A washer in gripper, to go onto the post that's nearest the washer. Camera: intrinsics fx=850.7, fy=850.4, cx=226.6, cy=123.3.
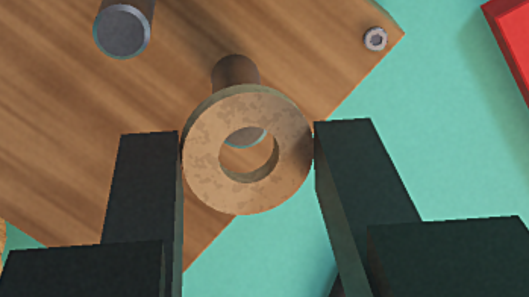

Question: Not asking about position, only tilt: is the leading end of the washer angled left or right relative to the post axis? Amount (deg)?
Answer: left, 7.6 degrees
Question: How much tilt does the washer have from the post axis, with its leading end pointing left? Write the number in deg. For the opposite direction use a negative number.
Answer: 7.6
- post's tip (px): (242, 125)
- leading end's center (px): (244, 145)
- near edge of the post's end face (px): (239, 104)
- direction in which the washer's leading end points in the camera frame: [-0.17, -0.37, 0.91]
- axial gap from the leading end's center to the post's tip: 10.7 mm
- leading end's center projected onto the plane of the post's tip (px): (241, 124)
